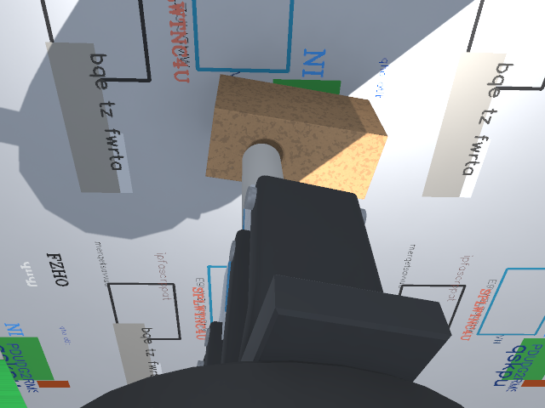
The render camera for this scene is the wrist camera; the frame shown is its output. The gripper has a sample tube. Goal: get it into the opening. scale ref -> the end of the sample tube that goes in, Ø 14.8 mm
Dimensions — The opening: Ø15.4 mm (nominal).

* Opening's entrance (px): (264, 156)
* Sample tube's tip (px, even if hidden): (261, 160)
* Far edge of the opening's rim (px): (265, 172)
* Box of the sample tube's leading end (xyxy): [244, 144, 278, 175]
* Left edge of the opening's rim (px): (246, 157)
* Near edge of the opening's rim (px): (264, 140)
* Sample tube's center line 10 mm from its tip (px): (262, 171)
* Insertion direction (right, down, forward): [-0.02, -0.57, 0.82]
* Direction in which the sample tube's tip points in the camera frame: [-0.04, -0.50, 0.87]
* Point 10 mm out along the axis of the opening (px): (265, 168)
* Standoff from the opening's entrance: 12.6 mm
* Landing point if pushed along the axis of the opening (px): (260, 144)
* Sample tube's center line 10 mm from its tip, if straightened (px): (261, 173)
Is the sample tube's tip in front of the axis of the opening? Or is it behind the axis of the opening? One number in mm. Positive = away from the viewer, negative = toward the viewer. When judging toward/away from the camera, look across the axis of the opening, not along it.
-5.6
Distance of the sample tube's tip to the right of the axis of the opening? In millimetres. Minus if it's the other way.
-1.5
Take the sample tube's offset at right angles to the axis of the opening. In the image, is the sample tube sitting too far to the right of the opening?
No
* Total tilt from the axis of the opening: 5.1°
